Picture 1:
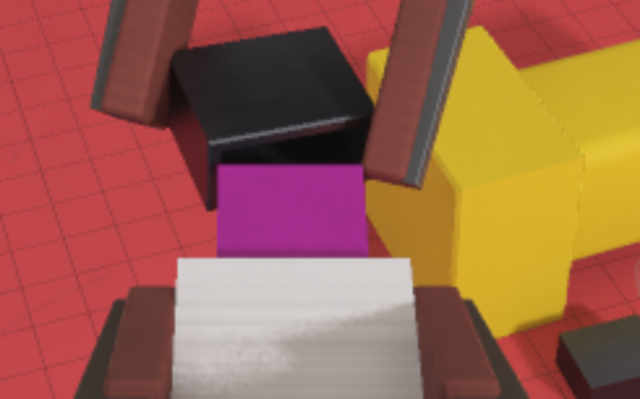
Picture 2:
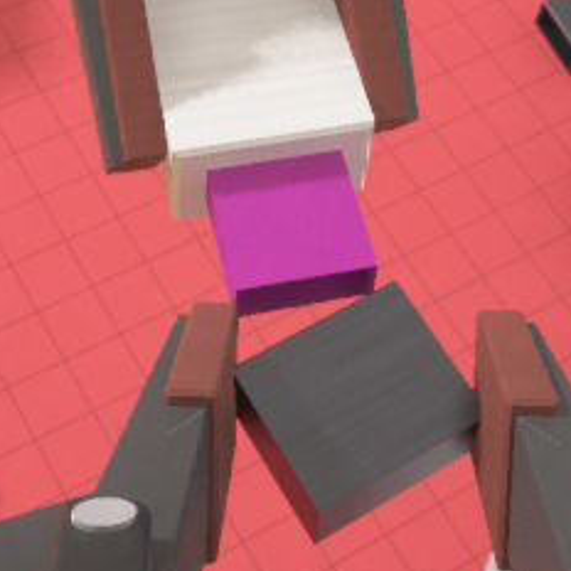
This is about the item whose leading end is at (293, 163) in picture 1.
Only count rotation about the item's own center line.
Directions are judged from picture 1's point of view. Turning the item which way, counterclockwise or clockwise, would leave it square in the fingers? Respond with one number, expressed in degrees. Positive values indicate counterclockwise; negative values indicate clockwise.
-3
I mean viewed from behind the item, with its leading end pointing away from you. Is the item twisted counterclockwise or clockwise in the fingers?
clockwise
